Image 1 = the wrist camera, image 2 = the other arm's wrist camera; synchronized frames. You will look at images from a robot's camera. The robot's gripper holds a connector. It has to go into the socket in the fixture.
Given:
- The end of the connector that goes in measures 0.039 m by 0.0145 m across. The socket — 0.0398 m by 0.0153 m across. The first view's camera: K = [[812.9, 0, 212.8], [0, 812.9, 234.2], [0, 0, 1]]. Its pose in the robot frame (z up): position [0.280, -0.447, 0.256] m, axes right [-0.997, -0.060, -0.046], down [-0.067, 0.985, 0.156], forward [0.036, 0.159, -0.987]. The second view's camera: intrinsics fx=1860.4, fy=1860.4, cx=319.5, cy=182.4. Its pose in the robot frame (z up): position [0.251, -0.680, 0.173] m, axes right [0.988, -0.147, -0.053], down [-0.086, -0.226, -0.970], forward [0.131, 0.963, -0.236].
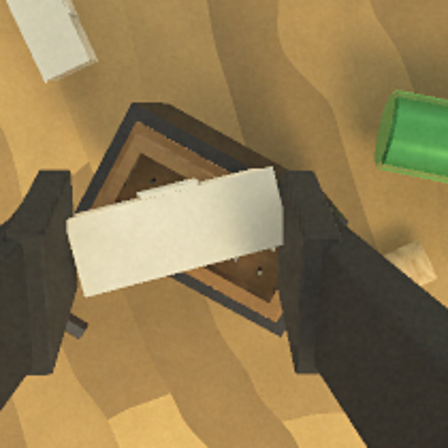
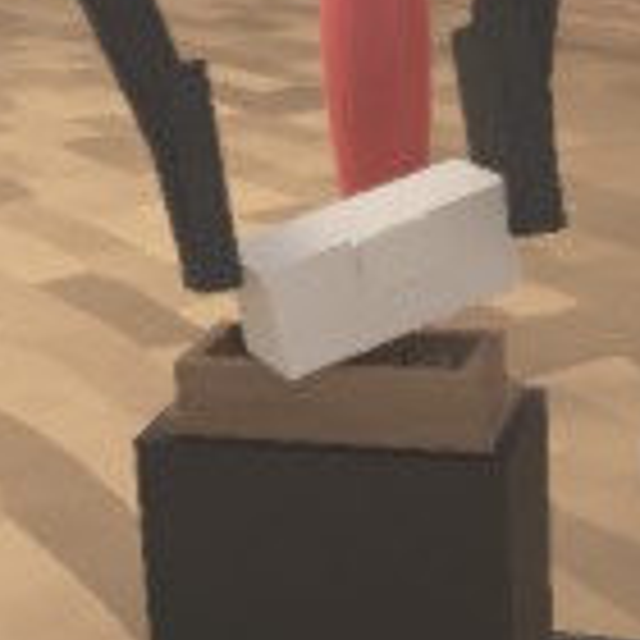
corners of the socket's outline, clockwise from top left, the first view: x=140, y=152, x=304, y=242, x=269, y=303, x=107, y=214
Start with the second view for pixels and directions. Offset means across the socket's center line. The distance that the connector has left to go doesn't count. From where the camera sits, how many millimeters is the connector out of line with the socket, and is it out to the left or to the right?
6.9 mm, to the right
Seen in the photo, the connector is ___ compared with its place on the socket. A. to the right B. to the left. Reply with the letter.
A
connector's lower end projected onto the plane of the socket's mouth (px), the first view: x=174, y=222
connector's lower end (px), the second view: x=386, y=319
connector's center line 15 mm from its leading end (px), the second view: x=365, y=226
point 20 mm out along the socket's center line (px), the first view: x=199, y=244
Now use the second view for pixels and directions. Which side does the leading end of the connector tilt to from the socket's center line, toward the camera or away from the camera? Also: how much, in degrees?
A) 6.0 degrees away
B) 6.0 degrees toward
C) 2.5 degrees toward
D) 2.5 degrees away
A
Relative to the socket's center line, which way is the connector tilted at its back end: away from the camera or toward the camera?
toward
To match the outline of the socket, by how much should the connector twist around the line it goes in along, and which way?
Clockwise, 42.6°.
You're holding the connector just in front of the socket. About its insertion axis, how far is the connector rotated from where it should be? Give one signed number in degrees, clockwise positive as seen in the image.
-42.6°
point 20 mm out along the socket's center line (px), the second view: x=334, y=215
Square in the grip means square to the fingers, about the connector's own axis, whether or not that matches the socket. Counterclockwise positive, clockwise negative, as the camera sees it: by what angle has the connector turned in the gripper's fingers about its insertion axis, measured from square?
14.4°
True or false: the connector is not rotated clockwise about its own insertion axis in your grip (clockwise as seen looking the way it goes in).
True
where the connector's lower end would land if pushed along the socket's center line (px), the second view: x=387, y=344
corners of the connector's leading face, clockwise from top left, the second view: x=248, y=352, x=472, y=261, x=522, y=286, x=290, y=382
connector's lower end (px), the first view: x=172, y=224
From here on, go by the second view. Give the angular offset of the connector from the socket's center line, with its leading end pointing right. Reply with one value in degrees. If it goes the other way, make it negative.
8.9
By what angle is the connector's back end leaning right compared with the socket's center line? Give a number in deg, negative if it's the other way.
-8.9
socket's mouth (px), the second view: x=341, y=346
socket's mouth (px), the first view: x=205, y=228
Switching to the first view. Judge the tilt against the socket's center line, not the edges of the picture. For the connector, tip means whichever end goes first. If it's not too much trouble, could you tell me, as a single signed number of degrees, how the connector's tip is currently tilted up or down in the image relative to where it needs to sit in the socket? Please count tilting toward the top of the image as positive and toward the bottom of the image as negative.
-3.9°
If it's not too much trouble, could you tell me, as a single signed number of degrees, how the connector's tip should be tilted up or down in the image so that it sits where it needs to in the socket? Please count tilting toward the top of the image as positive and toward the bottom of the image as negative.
+3.9°
